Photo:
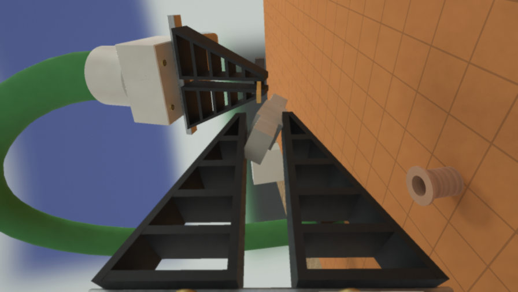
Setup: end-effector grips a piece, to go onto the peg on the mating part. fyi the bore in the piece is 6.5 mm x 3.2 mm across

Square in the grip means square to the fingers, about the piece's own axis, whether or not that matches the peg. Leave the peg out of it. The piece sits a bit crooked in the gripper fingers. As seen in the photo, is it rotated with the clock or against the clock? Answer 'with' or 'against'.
with

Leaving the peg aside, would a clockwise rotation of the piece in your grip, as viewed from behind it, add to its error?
Yes

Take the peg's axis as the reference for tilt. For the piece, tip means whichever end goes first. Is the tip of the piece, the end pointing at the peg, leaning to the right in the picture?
Yes

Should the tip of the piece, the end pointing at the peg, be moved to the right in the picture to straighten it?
No

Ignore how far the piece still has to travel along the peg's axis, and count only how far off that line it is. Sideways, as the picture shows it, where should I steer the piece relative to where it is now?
Further left

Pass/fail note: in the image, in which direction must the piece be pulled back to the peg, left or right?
Left

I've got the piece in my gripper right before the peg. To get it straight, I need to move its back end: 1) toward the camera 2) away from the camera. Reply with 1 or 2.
2

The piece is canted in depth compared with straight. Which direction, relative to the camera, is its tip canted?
Away from the camera

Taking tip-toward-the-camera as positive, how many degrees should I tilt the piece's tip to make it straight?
5 degrees

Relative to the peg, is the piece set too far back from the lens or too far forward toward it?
Too far forward toward the lens, 3.2 mm.

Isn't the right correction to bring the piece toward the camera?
No

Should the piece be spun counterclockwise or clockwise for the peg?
Counterclockwise

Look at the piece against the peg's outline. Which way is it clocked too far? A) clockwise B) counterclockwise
A

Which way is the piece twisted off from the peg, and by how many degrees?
Clockwise, 25°
